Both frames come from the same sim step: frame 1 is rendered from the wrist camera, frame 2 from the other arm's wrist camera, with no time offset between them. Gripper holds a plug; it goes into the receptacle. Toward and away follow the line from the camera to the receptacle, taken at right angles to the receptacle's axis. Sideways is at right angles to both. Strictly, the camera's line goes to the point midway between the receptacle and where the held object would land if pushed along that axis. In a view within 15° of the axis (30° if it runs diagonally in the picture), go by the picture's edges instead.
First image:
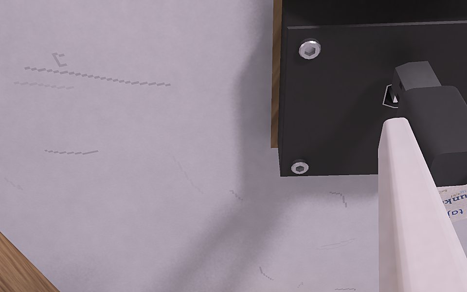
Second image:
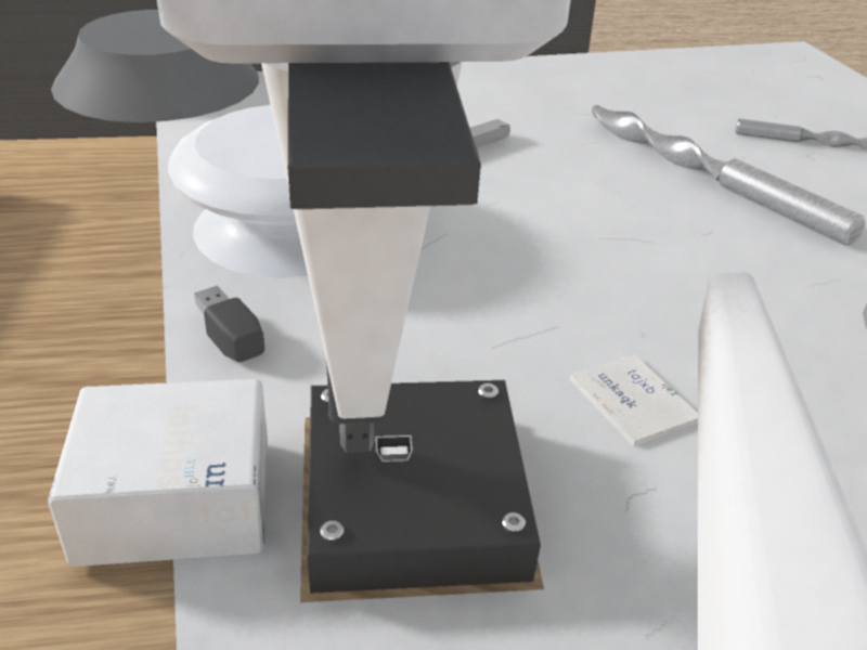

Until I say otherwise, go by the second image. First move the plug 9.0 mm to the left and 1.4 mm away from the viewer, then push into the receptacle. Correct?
No. That move goes the wrong way. Shift the plug 9.0 mm to the right and 1.4 mm away from the viewer. Then guide it straight in.
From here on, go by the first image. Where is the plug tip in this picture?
[408, 75]
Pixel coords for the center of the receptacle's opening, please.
[400, 94]
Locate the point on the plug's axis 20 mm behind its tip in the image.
[436, 133]
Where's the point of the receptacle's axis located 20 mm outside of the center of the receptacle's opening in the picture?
[421, 150]
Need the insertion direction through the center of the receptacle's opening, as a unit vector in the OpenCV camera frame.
[0.01, -0.71, 0.70]
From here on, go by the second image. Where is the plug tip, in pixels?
[357, 442]
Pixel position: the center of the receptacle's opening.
[394, 448]
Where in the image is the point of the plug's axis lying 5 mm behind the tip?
[356, 427]
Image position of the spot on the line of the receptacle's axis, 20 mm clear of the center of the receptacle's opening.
[395, 390]
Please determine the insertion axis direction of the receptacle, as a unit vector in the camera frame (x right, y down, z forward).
[-0.05, 0.76, 0.65]
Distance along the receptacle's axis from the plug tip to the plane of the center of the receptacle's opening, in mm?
3.9 mm
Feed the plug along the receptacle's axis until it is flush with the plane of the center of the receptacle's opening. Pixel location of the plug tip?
[357, 452]
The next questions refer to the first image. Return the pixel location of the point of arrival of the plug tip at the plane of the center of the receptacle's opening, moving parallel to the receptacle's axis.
[404, 65]
